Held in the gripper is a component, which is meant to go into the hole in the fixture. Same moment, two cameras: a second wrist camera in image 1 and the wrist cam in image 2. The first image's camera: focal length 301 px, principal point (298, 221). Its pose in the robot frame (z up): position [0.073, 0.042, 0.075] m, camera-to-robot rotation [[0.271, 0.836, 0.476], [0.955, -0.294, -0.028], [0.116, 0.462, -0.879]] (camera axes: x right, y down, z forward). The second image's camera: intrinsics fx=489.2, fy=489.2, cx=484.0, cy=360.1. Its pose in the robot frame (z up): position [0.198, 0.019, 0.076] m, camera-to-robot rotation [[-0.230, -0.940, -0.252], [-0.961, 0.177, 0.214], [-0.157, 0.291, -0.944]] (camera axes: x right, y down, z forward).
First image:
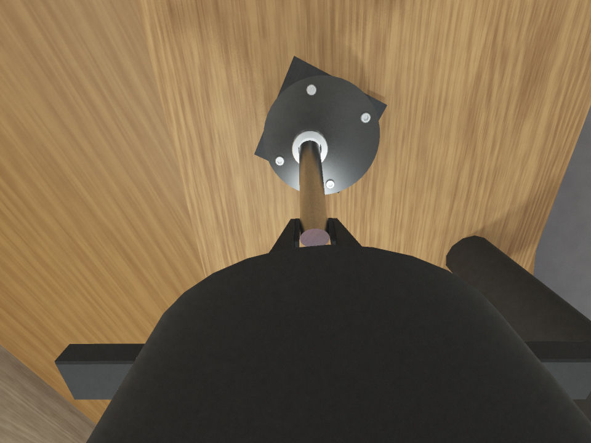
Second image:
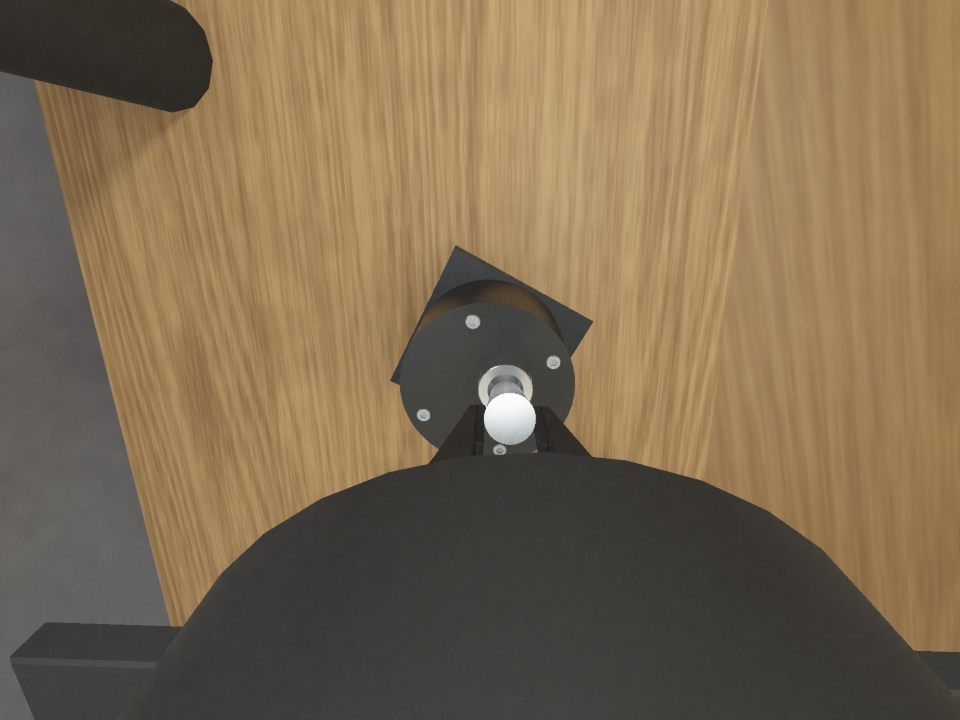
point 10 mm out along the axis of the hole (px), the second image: (505, 400)
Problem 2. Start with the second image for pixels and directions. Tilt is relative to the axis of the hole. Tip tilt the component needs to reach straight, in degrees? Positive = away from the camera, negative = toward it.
-21°
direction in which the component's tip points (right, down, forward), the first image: [-0.01, -0.71, 0.71]
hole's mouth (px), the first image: (309, 149)
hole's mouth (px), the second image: (505, 390)
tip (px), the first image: (309, 149)
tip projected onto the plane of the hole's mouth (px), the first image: (309, 148)
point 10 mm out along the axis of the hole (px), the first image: (310, 152)
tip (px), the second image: (506, 396)
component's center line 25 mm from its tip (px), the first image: (310, 172)
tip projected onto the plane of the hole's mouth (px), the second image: (506, 392)
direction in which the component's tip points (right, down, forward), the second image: [0.03, 0.00, 1.00]
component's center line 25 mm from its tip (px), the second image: (507, 402)
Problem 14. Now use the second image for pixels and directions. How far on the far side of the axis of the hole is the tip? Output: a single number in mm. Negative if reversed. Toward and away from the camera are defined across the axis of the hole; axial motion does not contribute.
0.8
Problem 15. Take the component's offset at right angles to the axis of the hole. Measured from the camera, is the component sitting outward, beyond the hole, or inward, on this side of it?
Outward
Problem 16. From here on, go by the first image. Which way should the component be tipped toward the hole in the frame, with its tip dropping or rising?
dropping
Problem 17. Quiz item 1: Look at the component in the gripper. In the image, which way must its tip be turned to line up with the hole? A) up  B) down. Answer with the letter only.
B
